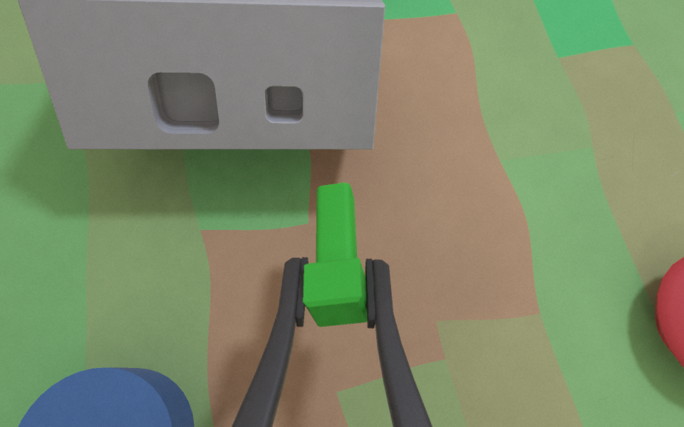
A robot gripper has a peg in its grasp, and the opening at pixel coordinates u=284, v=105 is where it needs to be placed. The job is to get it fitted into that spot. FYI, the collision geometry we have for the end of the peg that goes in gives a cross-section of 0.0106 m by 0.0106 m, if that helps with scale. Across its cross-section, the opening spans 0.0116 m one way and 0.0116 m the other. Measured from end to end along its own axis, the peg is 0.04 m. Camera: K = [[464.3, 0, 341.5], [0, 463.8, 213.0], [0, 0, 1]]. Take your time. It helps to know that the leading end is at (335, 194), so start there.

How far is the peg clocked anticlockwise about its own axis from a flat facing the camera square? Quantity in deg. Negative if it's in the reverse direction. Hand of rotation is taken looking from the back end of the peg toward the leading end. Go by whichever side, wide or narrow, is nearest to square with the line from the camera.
11.1
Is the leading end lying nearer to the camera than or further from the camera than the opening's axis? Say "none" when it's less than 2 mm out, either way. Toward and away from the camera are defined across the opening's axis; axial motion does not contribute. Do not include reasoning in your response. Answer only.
Further
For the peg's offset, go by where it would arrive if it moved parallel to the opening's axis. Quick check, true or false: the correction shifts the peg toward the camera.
True
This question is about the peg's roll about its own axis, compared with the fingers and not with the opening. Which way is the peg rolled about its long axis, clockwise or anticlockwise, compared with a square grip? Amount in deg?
Anticlockwise, 12.4°
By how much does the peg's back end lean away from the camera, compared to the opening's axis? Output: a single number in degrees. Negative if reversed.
18.0
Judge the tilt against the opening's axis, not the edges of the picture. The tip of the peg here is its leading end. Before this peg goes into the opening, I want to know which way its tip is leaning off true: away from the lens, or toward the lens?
Toward the lens
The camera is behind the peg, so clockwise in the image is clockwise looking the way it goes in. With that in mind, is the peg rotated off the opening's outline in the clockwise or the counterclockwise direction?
It's rotated off in the counterclockwise direction.
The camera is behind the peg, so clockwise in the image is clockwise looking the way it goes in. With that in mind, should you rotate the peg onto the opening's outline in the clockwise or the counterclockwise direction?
Rotate it in the clockwise direction.
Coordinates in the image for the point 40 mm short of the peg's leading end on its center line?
(338, 315)
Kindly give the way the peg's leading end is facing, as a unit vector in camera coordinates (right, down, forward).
[-0.02, -0.80, 0.60]
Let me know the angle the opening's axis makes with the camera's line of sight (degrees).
22.2°
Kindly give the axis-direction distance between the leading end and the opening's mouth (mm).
17.9 mm
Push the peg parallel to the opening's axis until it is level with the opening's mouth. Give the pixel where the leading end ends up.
(332, 166)
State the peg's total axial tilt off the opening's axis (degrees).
18.2°
